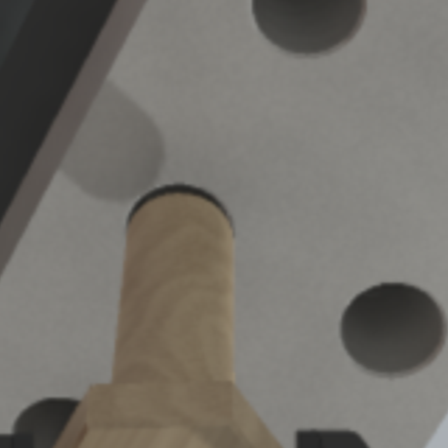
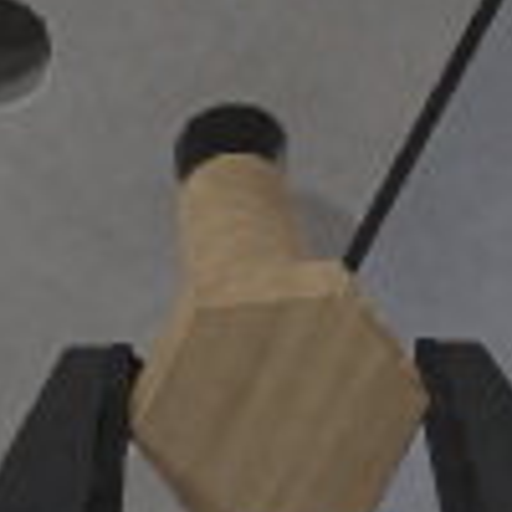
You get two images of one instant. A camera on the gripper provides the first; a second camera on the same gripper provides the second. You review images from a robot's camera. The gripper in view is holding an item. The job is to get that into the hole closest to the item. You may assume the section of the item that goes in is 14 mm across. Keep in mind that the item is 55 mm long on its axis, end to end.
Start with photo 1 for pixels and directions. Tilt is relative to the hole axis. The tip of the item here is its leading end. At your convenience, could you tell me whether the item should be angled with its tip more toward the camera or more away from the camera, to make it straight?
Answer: Away

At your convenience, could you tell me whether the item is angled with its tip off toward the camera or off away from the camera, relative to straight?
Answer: Toward

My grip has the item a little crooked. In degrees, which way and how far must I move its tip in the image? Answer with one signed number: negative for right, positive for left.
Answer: 2°

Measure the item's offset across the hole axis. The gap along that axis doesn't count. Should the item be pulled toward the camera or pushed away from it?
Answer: pushed

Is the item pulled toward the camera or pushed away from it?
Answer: pulled
